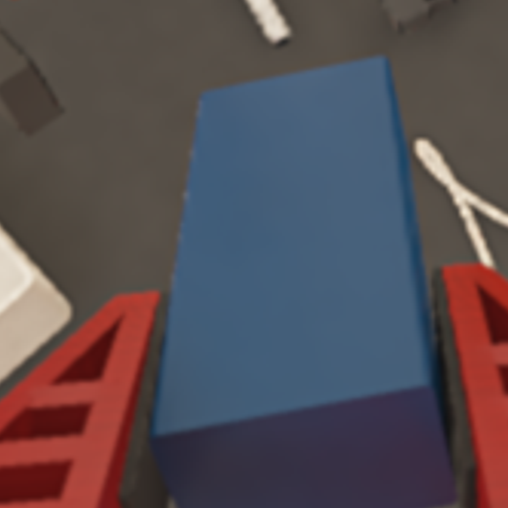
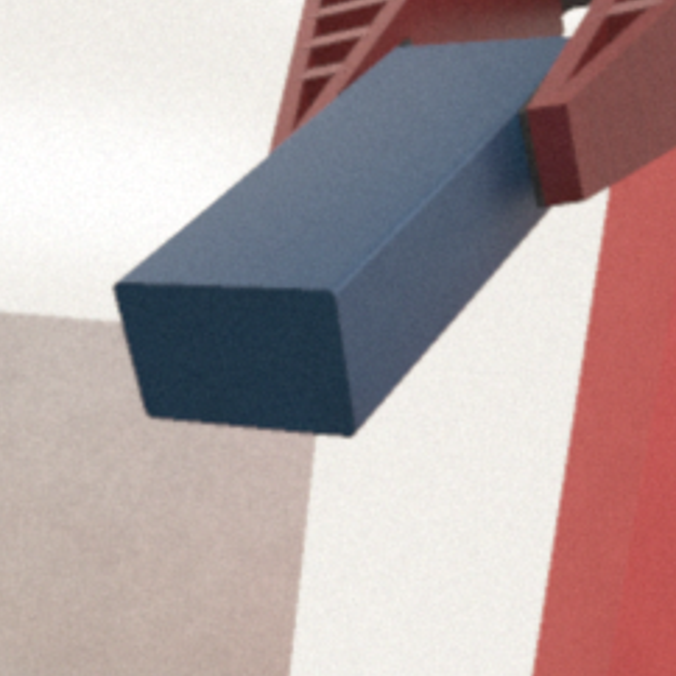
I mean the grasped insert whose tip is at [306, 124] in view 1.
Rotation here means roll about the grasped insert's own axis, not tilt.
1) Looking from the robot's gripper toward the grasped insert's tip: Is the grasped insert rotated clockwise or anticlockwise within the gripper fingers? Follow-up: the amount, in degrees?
7° anticlockwise

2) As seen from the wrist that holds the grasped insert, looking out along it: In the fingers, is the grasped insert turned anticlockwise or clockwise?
Anticlockwise

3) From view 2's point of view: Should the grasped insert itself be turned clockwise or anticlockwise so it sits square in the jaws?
Anticlockwise
